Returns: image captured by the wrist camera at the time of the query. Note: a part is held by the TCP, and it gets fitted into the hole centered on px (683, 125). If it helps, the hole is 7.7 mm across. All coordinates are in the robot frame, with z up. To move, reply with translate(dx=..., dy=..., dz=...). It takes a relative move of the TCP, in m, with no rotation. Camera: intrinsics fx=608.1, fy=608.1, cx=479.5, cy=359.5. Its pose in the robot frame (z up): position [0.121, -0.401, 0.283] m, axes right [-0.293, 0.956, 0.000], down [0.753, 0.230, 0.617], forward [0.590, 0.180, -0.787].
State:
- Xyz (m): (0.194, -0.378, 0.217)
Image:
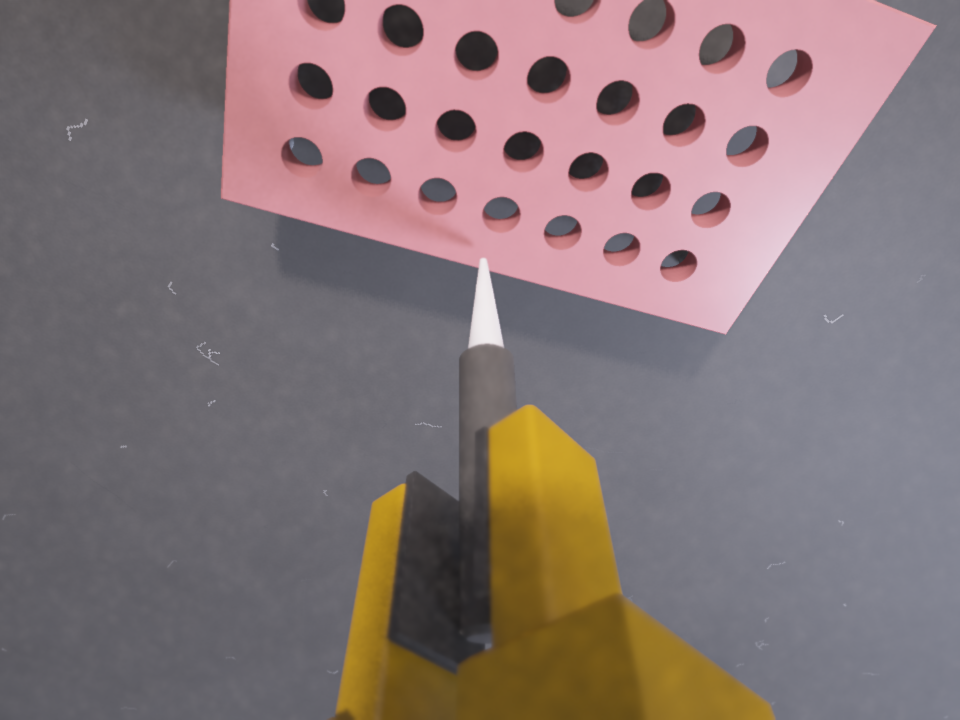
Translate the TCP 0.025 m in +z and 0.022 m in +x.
translate(dx=0.022, dy=0.000, dz=0.025)
